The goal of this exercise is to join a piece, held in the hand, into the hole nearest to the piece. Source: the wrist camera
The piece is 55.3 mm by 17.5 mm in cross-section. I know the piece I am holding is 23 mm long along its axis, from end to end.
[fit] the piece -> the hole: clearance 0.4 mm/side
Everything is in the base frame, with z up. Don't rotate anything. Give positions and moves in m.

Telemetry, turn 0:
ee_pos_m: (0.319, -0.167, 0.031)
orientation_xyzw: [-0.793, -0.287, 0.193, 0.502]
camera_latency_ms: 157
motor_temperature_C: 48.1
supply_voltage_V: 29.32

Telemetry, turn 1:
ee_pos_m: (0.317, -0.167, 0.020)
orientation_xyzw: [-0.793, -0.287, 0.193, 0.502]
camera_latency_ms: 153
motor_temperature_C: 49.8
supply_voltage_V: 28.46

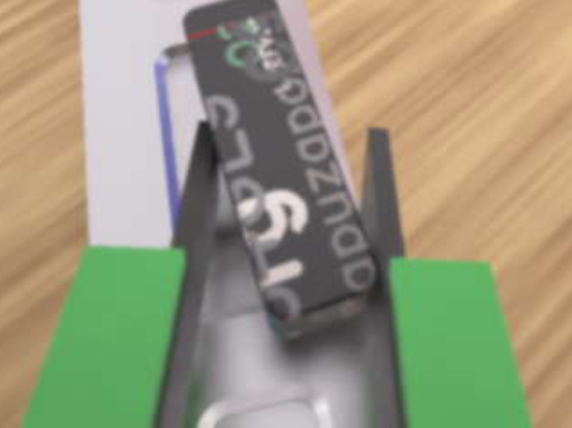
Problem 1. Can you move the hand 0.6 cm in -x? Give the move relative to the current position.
(-0.006, 0.000, 0.000)

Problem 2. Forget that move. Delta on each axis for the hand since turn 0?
(-0.002, 0.000, -0.011)

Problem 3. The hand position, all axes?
(0.317, -0.167, 0.020)

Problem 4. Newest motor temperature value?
49.8 C
